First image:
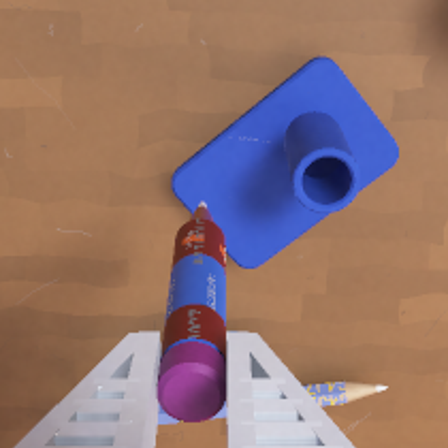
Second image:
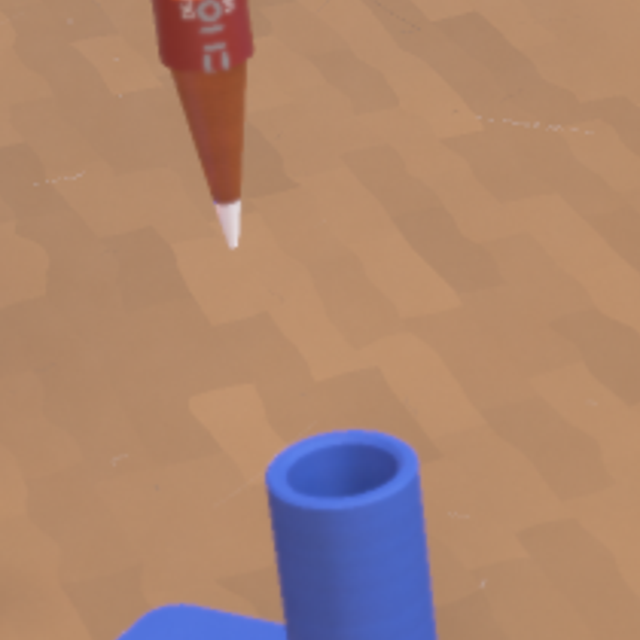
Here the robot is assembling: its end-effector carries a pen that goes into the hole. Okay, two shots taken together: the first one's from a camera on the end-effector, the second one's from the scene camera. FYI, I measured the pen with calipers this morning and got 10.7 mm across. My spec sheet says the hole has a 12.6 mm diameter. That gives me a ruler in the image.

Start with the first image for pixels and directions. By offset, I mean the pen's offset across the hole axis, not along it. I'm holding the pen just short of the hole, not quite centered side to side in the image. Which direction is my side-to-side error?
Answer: Leftward.
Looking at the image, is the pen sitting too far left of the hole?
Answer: Yes
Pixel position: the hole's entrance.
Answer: (326, 181)
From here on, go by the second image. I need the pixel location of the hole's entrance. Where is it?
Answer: (341, 466)
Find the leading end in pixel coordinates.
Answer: (233, 246)
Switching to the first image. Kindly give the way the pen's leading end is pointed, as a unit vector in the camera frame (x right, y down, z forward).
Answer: [0.00, -0.43, 0.90]
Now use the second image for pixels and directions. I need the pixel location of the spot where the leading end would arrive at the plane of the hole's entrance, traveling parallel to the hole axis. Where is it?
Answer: (248, 355)
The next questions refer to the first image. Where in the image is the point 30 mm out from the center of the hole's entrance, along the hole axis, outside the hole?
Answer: (341, 224)
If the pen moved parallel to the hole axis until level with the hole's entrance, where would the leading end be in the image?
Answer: (203, 183)
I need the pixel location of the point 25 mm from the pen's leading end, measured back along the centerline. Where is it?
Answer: (200, 243)
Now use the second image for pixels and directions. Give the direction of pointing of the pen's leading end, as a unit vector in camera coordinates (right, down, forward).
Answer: [0.02, 0.88, 0.47]
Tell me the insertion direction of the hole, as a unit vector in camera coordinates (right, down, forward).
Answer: [0.02, 0.88, 0.47]
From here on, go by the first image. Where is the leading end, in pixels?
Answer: (202, 203)
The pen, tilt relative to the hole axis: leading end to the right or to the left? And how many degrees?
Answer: 0°
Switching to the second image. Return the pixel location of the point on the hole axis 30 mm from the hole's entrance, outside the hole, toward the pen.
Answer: (312, 225)
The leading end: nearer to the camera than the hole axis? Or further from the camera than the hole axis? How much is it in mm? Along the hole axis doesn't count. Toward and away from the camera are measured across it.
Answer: 29.6 mm further
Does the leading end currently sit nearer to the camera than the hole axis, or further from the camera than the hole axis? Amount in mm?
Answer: 29.6 mm further
